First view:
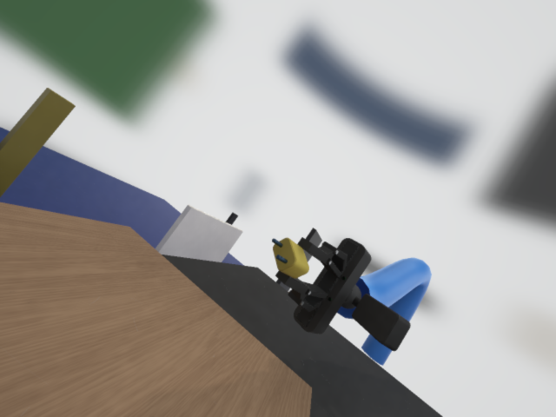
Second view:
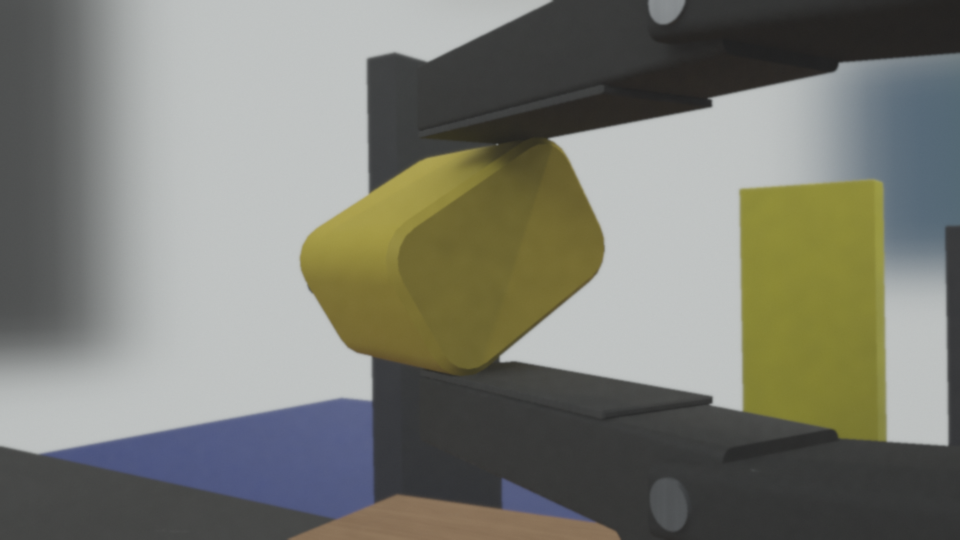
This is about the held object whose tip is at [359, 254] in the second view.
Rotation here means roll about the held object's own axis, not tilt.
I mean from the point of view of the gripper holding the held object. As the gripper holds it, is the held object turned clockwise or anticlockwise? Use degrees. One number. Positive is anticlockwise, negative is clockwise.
+32
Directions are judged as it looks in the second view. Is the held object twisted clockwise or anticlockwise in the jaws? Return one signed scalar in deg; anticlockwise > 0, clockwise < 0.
+32
